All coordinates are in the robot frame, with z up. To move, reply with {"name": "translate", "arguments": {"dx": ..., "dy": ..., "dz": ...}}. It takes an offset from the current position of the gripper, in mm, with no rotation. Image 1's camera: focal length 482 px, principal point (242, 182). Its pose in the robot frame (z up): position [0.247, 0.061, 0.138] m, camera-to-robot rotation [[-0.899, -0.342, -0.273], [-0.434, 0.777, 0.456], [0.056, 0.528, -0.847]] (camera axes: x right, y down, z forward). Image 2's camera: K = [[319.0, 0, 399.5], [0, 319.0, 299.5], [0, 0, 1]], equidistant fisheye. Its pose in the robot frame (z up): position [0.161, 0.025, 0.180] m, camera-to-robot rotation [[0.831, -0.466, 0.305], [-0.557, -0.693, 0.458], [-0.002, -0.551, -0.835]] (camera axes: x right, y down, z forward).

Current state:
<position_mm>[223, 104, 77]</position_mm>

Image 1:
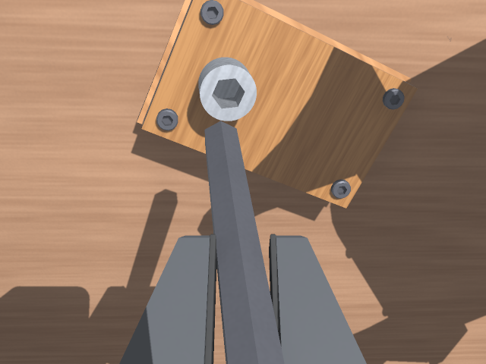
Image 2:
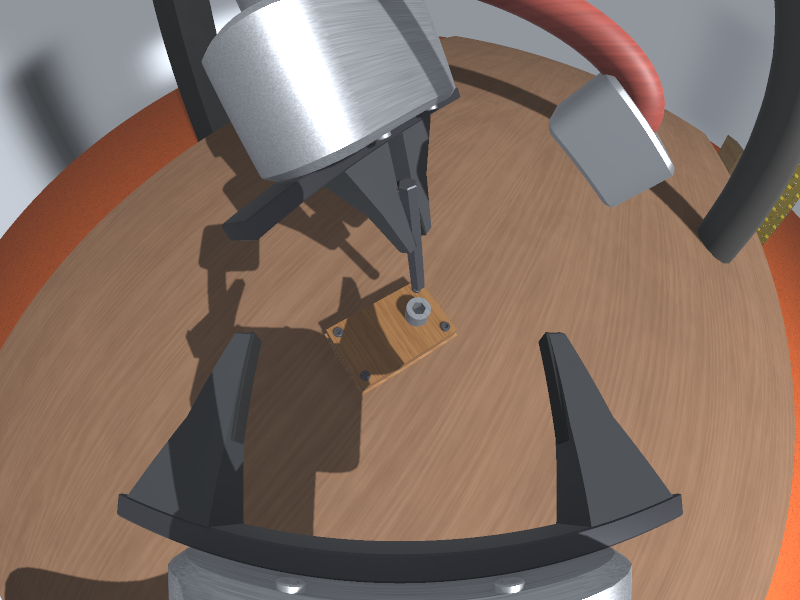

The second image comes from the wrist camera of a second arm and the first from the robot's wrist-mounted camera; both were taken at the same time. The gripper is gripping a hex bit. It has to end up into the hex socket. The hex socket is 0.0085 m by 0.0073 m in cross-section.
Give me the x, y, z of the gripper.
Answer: [223, 104, 77]
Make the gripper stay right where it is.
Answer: {"name": "translate", "arguments": {"dx": 0, "dy": 0, "dz": 0}}
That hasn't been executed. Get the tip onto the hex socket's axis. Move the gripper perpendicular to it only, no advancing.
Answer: {"name": "translate", "arguments": {"dx": -1, "dy": -6, "dz": -1}}
